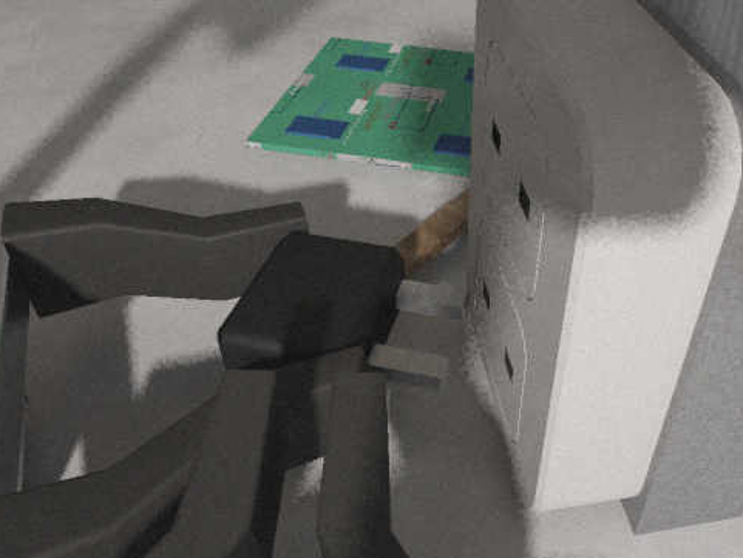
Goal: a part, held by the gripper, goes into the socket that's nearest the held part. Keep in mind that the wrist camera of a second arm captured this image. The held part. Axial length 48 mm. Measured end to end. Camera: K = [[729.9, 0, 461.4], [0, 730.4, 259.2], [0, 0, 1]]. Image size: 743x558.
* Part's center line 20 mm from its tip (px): (371, 322)
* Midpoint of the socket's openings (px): (496, 328)
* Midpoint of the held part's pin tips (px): (457, 337)
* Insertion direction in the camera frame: [0.98, -0.11, 0.16]
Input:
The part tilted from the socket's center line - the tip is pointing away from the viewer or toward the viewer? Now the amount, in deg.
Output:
17° toward
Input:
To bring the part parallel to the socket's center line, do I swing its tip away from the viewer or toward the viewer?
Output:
Away
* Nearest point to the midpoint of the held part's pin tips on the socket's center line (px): (456, 333)
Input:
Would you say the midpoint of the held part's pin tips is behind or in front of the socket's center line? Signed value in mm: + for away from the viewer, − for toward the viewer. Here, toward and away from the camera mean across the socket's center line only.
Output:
-0.6
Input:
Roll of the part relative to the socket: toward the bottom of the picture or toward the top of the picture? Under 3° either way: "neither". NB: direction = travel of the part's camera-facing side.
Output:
neither
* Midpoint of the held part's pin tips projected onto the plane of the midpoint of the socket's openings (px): (498, 332)
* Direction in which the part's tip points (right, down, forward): [0.98, 0.16, -0.15]
